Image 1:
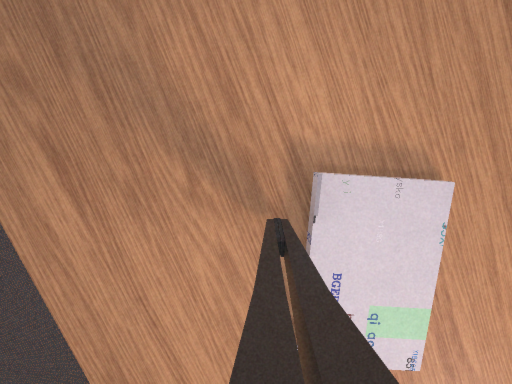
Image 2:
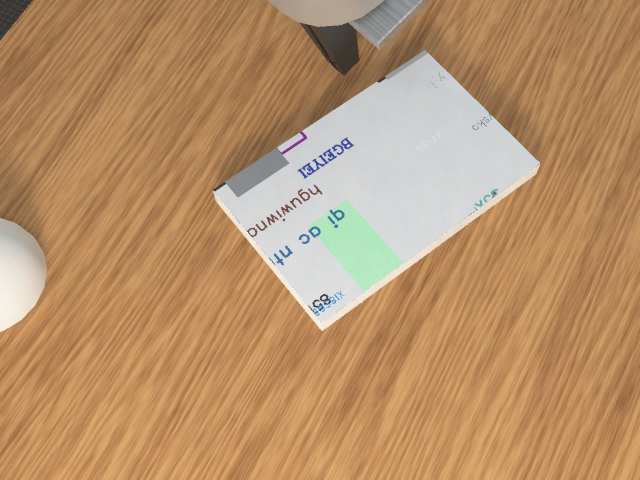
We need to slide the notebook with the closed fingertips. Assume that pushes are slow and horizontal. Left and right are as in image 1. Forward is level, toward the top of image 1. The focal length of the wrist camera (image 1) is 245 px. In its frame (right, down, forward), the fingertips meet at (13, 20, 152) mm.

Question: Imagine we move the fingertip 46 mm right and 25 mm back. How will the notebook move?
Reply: It slides along with almost no turn.
